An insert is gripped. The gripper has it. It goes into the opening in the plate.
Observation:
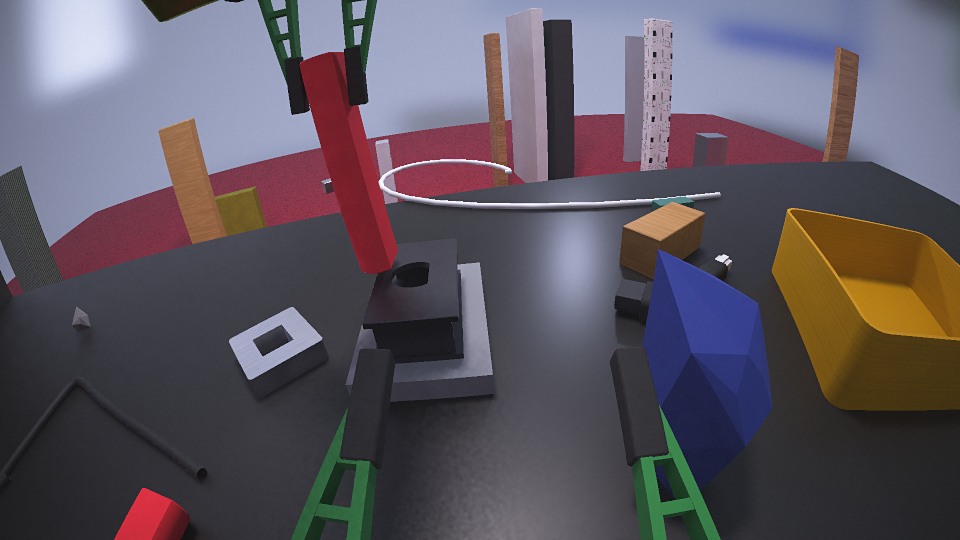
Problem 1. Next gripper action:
Tilt the insert's upper end 6° right and 2° toward the camera, pivoting on its leading end. Twist it 3° counterclockwise, as seen from its upper end. Shift the insert 16.0 mm right and 10.9 mm toward the camera. Then slide it straight in.
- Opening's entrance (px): (414, 274)
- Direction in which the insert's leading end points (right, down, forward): [0.17, 0.86, 0.49]
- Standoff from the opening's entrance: 5.3 mm
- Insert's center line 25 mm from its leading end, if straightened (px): (374, 221)
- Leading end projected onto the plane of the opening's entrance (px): (384, 270)
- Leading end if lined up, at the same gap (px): (412, 265)
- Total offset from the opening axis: 19.3 mm
